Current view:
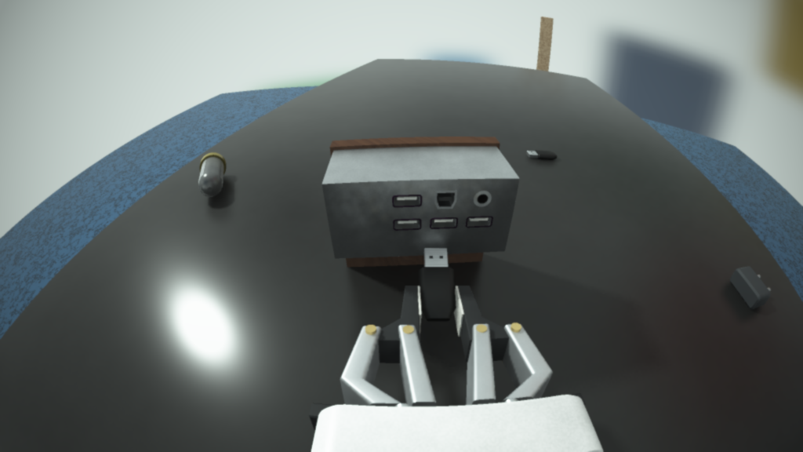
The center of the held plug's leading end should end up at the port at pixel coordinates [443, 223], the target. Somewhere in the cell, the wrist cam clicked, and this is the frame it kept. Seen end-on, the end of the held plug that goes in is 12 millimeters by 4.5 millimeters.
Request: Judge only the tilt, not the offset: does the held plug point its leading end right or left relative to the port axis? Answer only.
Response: Right
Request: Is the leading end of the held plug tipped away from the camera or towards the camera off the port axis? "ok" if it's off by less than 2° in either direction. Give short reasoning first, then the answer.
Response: If it were straight, the held plug would be seen about 41° from end-on
It's seen about 59° from end-on
Its tail end leans 59 - 41 = 18° away from the camera, so its leading end points towards the camera
Answer: Towards
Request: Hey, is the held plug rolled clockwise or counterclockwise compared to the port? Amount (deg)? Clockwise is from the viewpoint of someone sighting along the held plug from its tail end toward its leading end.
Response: Clockwise, 1°
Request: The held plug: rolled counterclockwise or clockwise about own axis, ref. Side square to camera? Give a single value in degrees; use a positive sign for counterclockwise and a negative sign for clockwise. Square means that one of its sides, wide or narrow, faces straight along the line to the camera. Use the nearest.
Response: -7
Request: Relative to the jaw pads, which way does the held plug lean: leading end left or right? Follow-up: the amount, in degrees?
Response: 0°
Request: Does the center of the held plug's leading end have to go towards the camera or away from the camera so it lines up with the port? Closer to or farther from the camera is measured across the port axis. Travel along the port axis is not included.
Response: Towards
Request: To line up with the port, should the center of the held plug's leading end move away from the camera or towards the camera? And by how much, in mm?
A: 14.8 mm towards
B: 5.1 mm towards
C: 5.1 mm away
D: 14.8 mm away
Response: A
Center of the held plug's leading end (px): x=435, y=250
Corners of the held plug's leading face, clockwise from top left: x=424, y=247, x=446, y=247, x=445, y=252, x=423, y=252
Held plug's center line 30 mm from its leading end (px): x=437, y=302
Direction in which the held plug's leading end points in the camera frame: [0.01, -0.82, 0.58]
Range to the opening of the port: 17.0 cm
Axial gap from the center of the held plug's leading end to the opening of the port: 2.0 mm
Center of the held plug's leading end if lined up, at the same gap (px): x=444, y=225
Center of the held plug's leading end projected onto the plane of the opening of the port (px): x=434, y=247
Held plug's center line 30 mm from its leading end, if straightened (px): x=442, y=291
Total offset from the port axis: 16.6 mm
